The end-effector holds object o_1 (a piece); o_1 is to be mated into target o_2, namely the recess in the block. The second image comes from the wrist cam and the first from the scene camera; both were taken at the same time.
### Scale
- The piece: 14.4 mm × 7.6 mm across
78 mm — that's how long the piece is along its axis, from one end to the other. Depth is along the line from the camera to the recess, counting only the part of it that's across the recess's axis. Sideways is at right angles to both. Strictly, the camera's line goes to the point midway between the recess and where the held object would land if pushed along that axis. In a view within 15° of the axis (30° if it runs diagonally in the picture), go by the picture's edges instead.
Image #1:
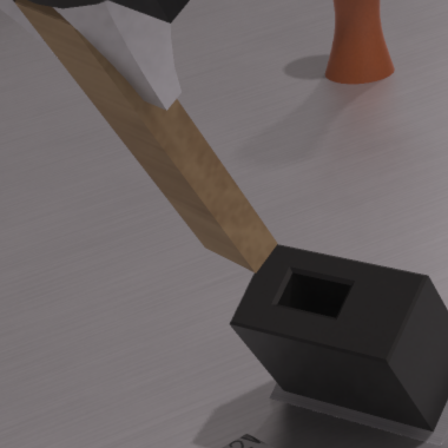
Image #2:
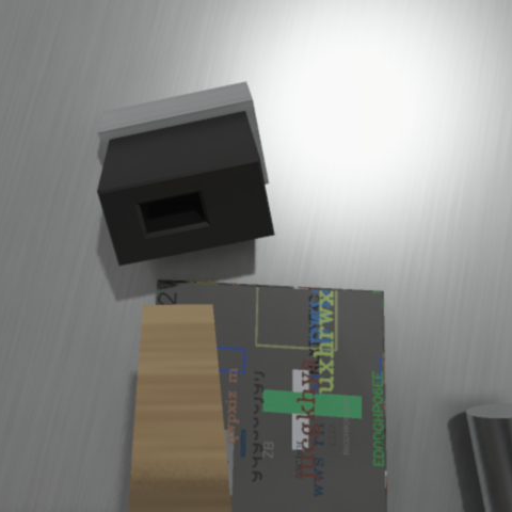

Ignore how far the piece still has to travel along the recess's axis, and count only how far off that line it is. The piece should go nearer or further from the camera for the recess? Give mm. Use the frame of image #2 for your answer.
Nearer, 7.4 mm.
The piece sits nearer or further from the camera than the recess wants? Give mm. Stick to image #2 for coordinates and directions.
Further, 7.4 mm.
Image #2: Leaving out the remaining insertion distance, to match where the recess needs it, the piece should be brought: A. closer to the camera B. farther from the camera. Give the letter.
A
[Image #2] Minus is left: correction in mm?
-1.0 mm
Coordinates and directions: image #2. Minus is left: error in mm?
1.0 mm
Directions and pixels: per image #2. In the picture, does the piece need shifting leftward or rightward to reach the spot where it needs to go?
It needs shifting leftward.
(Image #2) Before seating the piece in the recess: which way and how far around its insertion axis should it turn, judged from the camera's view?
counterclockwise 13°
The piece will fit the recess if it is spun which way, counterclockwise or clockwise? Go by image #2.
counterclockwise
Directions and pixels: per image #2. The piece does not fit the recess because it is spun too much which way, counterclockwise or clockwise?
clockwise
